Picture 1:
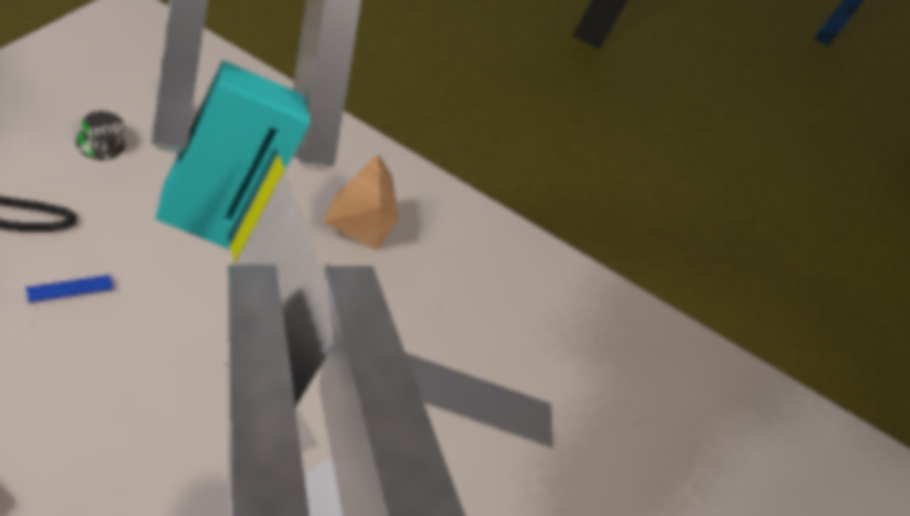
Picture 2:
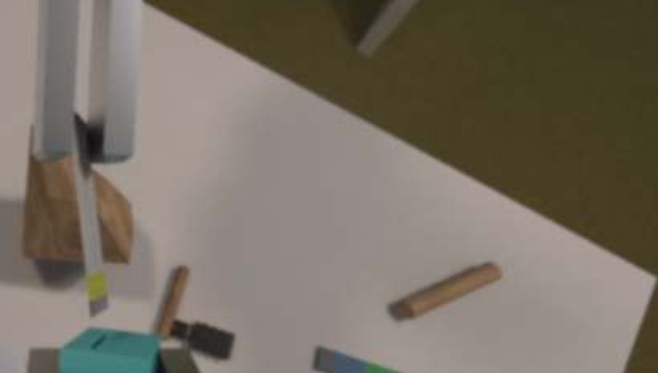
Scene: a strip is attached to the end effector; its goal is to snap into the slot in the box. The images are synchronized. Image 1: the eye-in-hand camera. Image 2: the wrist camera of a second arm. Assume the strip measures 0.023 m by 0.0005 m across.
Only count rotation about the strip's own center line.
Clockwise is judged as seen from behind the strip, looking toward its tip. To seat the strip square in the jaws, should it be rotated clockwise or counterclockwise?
counterclockwise

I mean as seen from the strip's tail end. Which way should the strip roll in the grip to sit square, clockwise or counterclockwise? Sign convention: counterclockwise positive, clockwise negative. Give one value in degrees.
24
